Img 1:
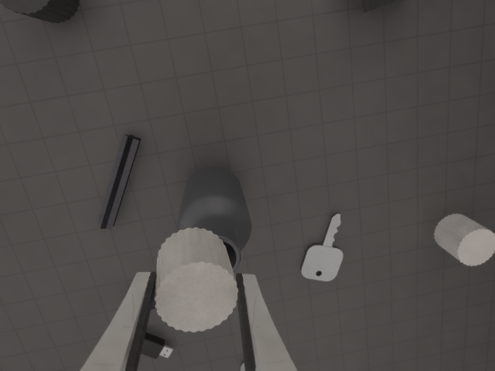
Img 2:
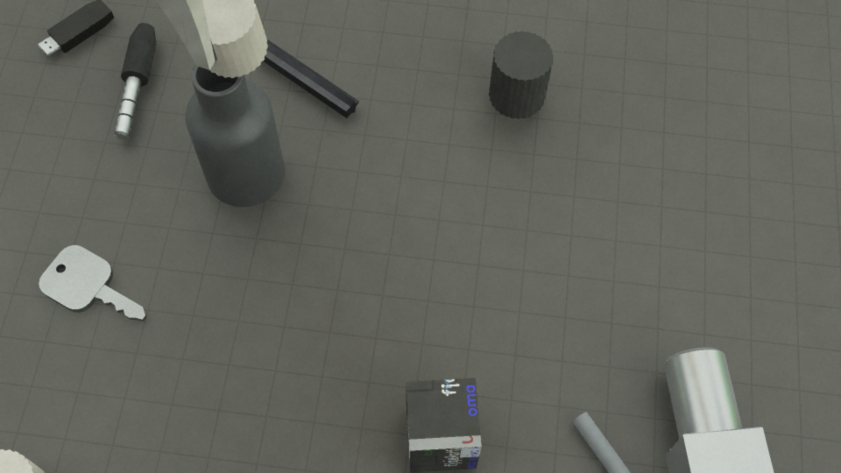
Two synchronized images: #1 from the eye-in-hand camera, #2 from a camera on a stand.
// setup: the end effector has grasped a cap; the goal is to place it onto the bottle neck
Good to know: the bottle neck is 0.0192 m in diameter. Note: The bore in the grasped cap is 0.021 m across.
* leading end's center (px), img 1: (192, 258)
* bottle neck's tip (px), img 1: (215, 258)
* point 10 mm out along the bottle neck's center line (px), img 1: (216, 273)
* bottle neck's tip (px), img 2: (217, 74)
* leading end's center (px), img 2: (233, 47)
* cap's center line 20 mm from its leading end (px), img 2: (222, 17)
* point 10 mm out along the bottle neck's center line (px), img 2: (212, 57)
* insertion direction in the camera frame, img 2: [-0.01, 0.44, 0.90]
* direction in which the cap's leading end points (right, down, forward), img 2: [0.04, 0.35, 0.93]
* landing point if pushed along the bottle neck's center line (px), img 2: (236, 59)
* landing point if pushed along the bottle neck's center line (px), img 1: (193, 249)
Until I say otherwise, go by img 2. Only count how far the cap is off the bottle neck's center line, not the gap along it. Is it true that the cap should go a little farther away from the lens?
No
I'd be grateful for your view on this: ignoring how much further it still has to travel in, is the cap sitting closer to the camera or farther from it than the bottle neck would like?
farther
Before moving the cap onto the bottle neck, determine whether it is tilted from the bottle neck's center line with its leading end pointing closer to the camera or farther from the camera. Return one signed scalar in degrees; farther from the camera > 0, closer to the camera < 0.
4.3
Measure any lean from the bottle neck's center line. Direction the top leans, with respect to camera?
Toward the camera.
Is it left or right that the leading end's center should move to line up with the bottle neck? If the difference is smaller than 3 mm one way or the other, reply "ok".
left
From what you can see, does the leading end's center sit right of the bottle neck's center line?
yes
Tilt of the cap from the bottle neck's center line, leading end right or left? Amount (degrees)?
right, 3.9°
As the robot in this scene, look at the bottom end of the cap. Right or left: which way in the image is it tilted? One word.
right
